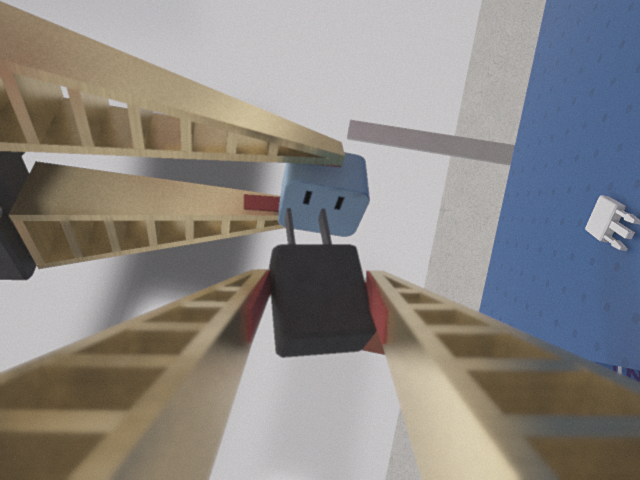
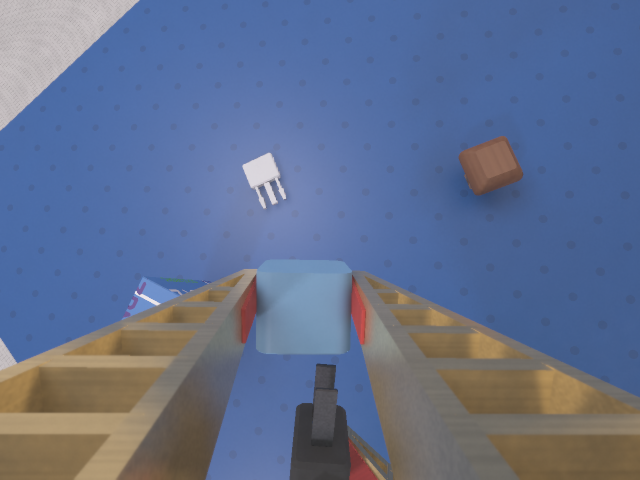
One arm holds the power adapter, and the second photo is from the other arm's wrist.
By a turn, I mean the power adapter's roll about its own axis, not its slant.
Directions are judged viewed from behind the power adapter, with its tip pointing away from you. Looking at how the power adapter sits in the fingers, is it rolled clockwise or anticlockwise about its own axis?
Clockwise

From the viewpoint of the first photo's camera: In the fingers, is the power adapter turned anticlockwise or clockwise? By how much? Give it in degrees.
Clockwise, 11 degrees

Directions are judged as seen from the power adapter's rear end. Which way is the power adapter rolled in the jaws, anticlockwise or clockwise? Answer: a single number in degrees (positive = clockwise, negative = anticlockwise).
11
